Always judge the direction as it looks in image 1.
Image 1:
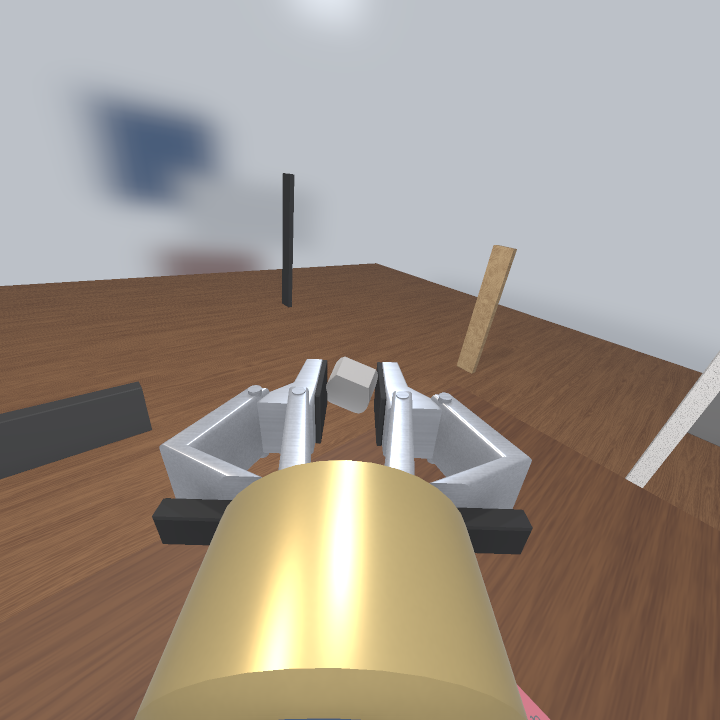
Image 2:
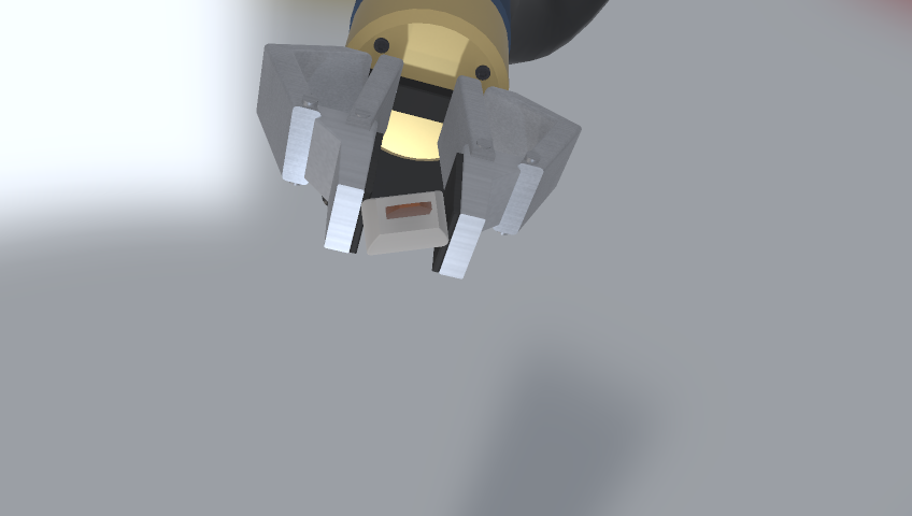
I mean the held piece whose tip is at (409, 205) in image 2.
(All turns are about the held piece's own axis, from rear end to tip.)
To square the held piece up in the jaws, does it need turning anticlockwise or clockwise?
Anticlockwise
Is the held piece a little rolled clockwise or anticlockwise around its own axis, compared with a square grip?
Clockwise
